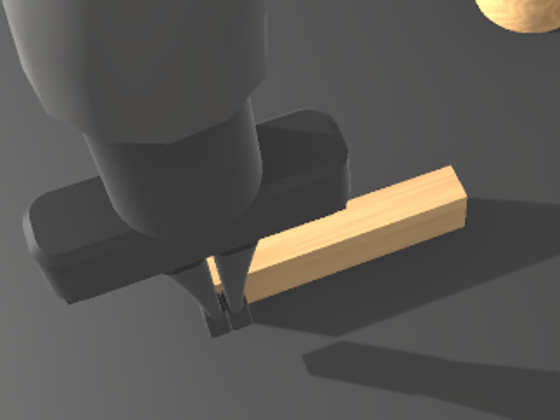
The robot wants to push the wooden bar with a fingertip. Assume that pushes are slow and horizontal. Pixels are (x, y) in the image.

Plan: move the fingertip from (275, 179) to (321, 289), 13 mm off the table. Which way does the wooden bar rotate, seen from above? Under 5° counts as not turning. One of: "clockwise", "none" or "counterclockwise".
counterclockwise
